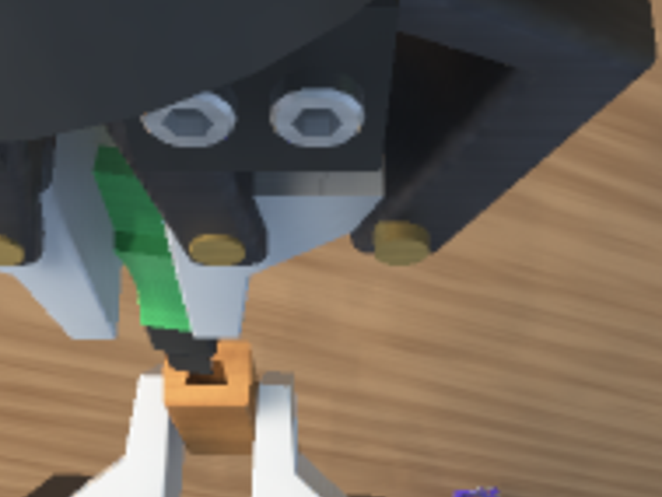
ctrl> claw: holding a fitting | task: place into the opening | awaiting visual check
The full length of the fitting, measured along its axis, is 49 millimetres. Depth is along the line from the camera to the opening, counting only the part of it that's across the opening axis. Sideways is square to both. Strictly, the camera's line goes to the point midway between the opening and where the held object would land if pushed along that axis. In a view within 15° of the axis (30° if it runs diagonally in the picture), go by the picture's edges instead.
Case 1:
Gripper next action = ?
Twist the fitting 9 degrees counterclockwise, as seen from its back end. Shift the fitting 1.1 mm right and 2.2 mm to the far side. Then push it straight in.
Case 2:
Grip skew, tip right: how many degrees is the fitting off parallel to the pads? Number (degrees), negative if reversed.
0
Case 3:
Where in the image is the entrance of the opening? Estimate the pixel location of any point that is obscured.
[206, 372]
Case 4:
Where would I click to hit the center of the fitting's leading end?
[194, 361]
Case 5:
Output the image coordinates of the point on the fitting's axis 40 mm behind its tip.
[151, 215]
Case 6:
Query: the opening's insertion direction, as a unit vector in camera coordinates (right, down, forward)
[0.01, 0.28, 0.96]
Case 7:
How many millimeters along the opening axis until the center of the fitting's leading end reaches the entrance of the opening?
11.9 mm
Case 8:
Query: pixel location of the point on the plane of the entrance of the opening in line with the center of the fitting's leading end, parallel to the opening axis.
[204, 388]
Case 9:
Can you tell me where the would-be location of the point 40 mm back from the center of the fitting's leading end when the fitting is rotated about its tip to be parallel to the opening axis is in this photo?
[143, 229]
